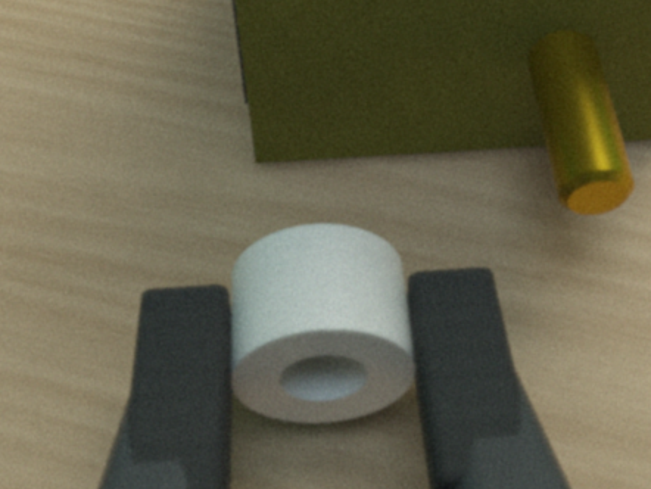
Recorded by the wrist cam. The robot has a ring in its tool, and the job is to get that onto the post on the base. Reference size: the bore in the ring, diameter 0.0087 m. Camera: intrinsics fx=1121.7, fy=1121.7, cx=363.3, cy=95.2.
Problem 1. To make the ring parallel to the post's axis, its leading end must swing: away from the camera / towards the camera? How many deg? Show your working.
If it were straight, the ring would be seen about 60° from end-on
It's seen about 56° from end-on
Its tail end leans 60 - 56 = 4° towards the camera, so its leading end points away from the camera
So: towards, 4°

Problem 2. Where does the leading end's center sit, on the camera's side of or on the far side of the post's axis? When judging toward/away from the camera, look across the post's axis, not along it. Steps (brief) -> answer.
Leading end at [317, 274], post at [598, 198]
Gap along the axis ≈ 2.4 mm
Pushed straight on, it lands at [316, 254]
Its miss has a component of 15.8 px away from the camera
Scale that way ≈ 5.14 px/mm
Offset = 15.8 / 5.14 = 3.1 mm
So: far side

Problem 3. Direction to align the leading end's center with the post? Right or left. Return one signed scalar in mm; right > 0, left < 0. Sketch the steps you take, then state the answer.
Leading end at [317, 274], post at [598, 198]
Gap along the axis ≈ 2.4 mm
Pushed straight on, it lands at [316, 254]
Its miss has a component of 286.7 px left
Scale that way ≈ 9.65 px/mm
Offset = 286.7 / 9.65 = 29.7 mm
So: 29.7

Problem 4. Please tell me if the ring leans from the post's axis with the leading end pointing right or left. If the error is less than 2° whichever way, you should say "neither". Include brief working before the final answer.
Leading end at [317, 274]
10 mm back along its center line: [322, 358]
If it were straight, that would be at [322, 362]
The difference has a component of 1.4 px right
At about 10.08 px/mm, that's 1.4 / 10.08 = 0.1 mm
Its tail end leans asin(0.1 / 10) = 1° that way, so its leading end points left
So: neither
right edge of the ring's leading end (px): [401, 261]
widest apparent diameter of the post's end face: 61 px
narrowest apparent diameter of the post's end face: 32 px
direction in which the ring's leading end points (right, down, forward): [-0.08, -0.72, 0.68]
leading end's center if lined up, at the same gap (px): [602, 218]
